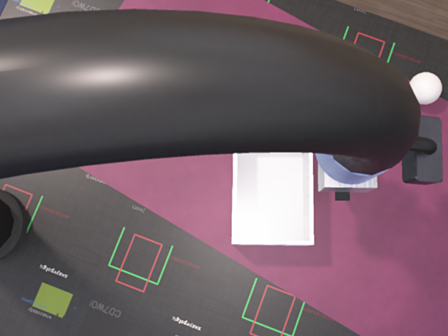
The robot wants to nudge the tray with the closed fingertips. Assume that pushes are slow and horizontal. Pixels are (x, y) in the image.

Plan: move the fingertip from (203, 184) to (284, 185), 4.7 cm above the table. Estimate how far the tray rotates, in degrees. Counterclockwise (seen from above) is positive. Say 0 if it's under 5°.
0
